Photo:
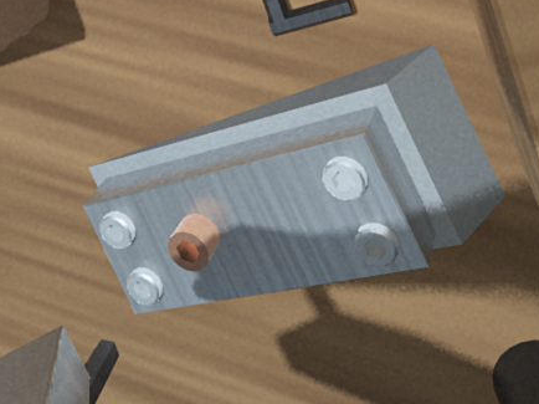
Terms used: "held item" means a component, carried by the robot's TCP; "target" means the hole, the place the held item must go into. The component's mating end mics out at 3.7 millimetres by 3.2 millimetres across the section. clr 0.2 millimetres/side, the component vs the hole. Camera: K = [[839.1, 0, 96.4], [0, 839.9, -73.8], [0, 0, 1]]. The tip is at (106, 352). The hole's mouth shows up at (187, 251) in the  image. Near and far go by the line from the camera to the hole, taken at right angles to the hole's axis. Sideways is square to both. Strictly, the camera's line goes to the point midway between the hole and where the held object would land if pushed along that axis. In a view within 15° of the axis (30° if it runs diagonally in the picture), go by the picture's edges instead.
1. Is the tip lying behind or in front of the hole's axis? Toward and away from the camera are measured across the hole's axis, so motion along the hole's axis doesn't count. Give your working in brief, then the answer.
Tip at (106, 352), hole at (187, 251)
Gap along the axis ≈ 23.6 mm
Pushed straight in, it lands at (171, 254)
Its miss has a component of 12.2 px away from the viewer
Scale that way ≈ 4.85 px/mm
Offset = 12.2 / 4.85 = 2.5 mm
Answer: Behind
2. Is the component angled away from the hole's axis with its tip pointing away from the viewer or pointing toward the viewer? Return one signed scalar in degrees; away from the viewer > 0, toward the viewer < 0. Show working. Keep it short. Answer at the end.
If it were straight, the component would be seen about 48° from end-on
It's seen about 23° from end-on
Its rear end leans 48 - 23 = 25° toward the viewer, so its tip points away from the viewer
Answer: 25
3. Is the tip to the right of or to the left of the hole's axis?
Left
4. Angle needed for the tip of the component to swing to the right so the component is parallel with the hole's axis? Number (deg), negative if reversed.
2
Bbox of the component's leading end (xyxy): [94, 339, 119, 365]
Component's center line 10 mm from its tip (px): (90, 381)
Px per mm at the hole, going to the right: 6.5
